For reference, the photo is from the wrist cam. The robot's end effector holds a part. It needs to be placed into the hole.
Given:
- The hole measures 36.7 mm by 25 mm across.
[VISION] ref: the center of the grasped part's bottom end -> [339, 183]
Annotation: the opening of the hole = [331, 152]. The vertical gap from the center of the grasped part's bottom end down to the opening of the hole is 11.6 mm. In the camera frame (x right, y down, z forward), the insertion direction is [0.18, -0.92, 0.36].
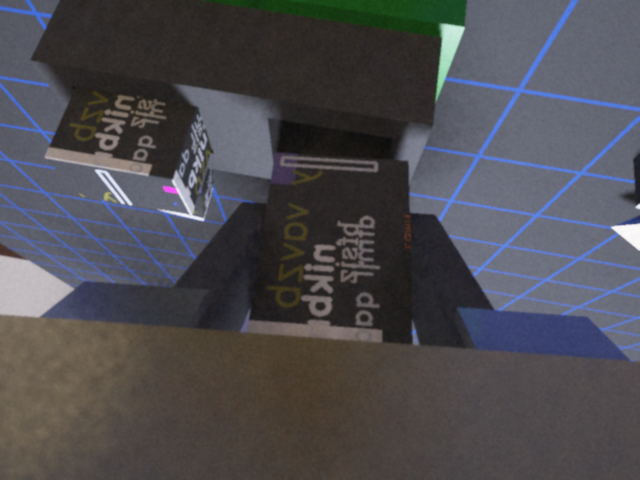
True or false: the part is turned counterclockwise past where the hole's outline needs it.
True

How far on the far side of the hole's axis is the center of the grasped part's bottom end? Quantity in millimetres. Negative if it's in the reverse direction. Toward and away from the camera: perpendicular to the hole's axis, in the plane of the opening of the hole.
-3.8

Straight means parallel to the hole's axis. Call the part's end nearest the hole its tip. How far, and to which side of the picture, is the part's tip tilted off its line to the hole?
5.1° to the left

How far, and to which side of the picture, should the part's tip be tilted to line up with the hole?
5.1° to the right

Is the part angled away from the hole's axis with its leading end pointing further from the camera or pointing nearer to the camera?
further

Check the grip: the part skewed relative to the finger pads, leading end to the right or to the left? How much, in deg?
0.0°

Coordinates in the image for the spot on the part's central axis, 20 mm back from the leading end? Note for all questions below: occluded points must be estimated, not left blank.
[335, 244]

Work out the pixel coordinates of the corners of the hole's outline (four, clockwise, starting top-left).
[267, 117], [399, 139], [386, 182], [273, 163]

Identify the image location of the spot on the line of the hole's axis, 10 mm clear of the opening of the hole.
[325, 182]

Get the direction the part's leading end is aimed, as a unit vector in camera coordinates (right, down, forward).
[0.07, -0.86, 0.51]

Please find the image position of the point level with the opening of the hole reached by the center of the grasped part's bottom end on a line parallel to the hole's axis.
[346, 148]

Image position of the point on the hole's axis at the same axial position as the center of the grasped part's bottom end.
[324, 186]
